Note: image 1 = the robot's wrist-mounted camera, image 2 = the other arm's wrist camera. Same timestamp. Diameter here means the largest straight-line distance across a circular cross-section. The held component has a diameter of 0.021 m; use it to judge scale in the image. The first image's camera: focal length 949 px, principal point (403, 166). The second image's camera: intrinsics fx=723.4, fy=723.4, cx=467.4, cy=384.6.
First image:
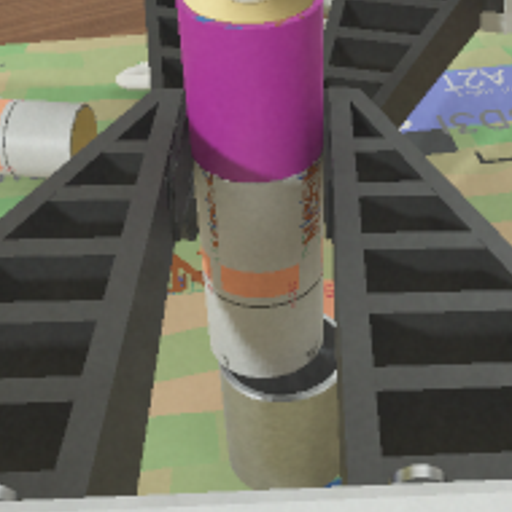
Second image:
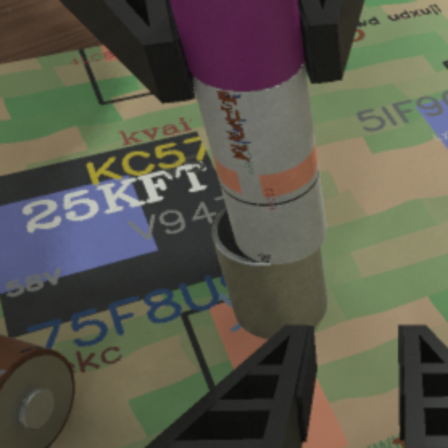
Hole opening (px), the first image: (284, 349)
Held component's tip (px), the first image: (267, 337)
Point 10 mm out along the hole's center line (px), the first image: (282, 310)
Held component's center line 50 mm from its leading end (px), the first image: (255, 110)
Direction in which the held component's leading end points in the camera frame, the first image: [-0.05, 0.82, 0.57]
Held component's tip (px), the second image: (281, 232)
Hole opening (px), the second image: (265, 226)
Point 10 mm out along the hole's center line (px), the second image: (258, 193)
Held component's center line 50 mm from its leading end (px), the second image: (239, 23)
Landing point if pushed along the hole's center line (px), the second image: (281, 233)
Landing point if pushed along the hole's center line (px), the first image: (267, 338)

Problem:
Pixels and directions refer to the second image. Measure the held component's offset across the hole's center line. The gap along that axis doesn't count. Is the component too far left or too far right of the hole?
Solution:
right

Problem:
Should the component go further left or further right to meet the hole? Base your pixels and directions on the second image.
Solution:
left

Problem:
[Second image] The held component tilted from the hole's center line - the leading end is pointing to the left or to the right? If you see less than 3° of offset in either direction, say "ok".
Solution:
ok

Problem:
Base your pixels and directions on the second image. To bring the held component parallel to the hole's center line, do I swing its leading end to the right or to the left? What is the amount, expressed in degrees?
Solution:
Left, 0.6°

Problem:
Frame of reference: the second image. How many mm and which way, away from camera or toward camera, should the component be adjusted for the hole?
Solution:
3 mm away from the camera.

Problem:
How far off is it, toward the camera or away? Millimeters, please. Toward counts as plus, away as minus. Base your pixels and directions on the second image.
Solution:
+3 mm

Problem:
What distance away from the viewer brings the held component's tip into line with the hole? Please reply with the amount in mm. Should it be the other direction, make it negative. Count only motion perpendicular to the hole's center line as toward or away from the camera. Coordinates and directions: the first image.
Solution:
-3

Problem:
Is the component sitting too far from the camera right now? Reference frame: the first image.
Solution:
Yes
